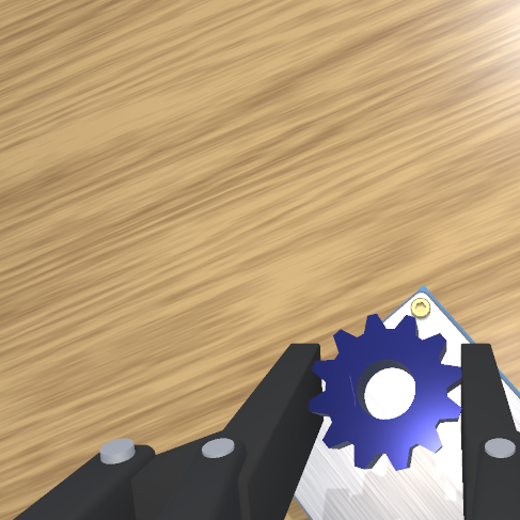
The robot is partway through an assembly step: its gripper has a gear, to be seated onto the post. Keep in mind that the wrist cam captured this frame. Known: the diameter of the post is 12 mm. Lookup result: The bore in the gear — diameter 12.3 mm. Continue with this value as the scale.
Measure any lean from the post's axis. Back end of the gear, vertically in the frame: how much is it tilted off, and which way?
2°, up
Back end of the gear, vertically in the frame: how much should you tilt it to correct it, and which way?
2°, down
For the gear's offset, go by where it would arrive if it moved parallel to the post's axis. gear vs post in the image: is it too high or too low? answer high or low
low
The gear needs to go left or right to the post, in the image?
Right
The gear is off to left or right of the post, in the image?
Left
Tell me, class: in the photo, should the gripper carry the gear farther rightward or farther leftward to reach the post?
It should carry it farther rightward.
